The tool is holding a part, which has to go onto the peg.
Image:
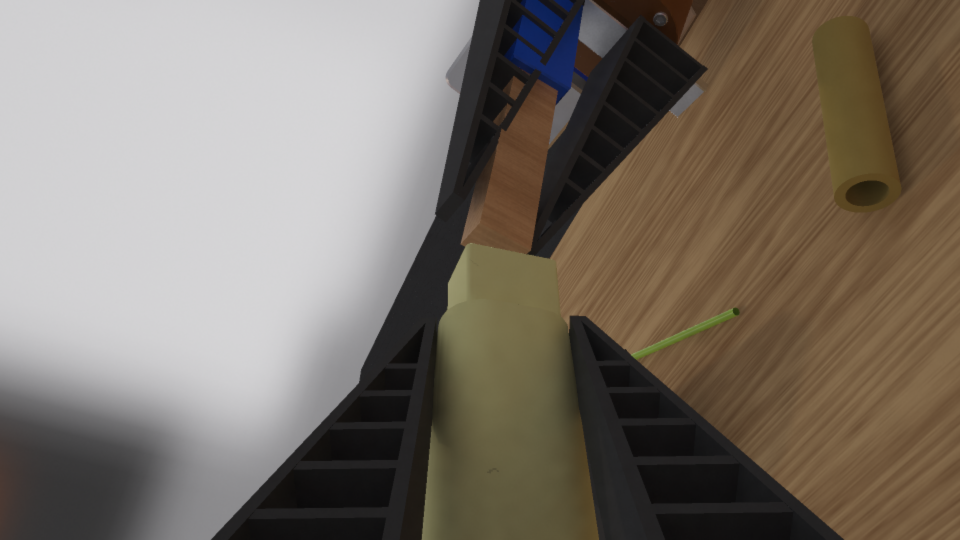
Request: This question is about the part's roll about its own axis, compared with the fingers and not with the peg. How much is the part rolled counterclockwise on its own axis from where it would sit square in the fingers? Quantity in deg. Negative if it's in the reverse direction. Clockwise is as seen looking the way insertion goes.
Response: -18
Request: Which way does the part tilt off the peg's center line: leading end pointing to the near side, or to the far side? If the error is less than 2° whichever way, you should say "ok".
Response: ok
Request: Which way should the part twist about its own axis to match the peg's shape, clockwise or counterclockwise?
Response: Clockwise
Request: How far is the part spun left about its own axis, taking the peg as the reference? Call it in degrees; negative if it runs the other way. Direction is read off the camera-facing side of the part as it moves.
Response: 12
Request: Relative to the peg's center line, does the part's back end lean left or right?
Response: Right
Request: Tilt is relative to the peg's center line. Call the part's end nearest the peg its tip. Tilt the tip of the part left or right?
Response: Right
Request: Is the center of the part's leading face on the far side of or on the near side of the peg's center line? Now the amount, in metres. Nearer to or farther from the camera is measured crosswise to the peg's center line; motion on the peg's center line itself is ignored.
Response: 0.0051 m to the near side
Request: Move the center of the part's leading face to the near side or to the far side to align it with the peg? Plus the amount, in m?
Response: 0.0051 m to the far side
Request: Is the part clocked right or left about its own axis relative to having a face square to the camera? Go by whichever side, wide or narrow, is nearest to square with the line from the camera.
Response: Right
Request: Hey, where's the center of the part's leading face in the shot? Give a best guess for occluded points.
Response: (501, 272)
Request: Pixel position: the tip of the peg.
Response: (495, 247)
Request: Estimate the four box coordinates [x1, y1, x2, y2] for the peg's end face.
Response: [460, 222, 530, 270]
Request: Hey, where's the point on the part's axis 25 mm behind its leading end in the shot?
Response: (504, 361)
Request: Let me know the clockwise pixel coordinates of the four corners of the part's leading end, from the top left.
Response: (467, 241), (557, 259), (532, 300), (446, 284)
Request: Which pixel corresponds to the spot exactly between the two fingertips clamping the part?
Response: (503, 337)
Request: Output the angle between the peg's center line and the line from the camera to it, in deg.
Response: 48
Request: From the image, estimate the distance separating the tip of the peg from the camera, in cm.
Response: 20.9 cm
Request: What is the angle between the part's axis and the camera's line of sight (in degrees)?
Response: 51
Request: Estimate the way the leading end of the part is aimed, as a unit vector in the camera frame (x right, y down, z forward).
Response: [-0.01, -0.78, 0.63]
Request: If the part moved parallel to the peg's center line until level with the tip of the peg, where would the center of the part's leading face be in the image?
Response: (508, 235)
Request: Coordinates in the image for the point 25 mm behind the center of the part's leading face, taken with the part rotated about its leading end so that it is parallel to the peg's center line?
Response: (484, 357)
